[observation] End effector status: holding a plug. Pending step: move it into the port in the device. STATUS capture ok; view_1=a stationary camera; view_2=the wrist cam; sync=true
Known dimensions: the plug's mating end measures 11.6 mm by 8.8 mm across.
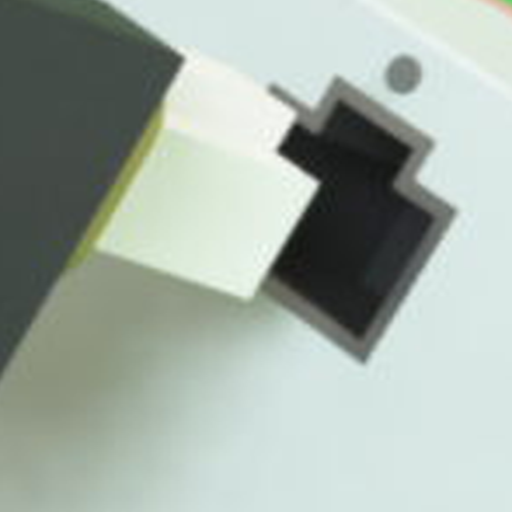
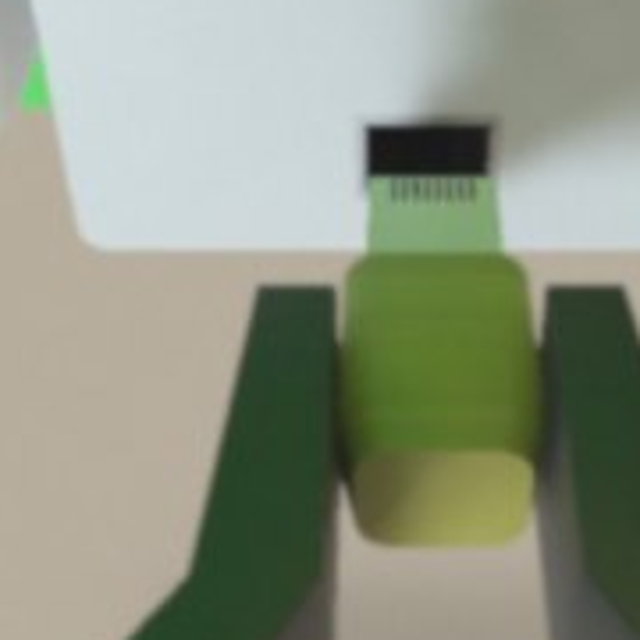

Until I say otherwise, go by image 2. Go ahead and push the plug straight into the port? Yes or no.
Yes. It's lined up and straight, so slide it straight in.

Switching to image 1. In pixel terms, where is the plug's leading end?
[209, 187]

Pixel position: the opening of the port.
[317, 221]

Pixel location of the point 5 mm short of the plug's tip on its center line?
[150, 165]

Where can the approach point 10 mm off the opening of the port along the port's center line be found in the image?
[205, 181]

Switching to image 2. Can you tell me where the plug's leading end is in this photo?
[431, 207]

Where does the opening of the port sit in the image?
[427, 157]

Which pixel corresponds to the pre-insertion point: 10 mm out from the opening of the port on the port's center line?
[429, 215]

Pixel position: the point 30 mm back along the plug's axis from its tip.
[439, 428]

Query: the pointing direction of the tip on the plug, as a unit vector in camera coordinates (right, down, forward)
[0.00, -0.70, 0.71]

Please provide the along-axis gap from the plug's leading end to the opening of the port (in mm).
9.2 mm

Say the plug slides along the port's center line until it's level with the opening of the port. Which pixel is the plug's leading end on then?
[429, 155]

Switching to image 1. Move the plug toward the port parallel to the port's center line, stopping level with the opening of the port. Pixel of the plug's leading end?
[312, 224]
